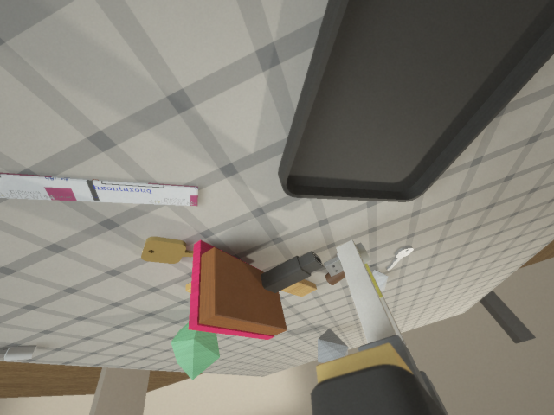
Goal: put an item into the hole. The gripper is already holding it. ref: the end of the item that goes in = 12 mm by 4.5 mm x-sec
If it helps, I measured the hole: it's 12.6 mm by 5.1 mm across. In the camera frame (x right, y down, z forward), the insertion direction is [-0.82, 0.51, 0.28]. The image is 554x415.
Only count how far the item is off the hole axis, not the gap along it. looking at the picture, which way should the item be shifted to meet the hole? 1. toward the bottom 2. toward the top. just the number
2
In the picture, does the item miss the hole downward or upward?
It misses downward in the picture.
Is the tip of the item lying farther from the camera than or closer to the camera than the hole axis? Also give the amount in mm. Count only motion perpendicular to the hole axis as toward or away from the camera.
Unclear from this view: probably between 9.0 mm closer and 5.0 mm farther. I'd look again from closer, or from another side.
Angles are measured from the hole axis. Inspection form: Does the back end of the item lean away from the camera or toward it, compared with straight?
The back end leans 8° away from the camera.
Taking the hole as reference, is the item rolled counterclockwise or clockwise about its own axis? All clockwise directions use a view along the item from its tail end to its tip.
clockwise
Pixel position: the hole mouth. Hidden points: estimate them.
[317, 258]
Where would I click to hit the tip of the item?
[327, 269]
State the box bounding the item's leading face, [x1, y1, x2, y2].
[323, 262, 331, 276]
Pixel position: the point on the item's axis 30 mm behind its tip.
[363, 252]
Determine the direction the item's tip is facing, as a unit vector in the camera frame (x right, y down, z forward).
[-0.87, 0.47, 0.14]
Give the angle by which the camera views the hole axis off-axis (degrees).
77 degrees
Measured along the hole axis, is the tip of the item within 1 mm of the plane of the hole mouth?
no
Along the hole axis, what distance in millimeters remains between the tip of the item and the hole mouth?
3.9 mm
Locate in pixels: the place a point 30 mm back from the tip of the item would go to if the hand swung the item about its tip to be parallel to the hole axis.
[363, 252]
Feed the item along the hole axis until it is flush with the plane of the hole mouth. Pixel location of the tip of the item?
[322, 272]
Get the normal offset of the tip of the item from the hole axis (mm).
11.6 mm
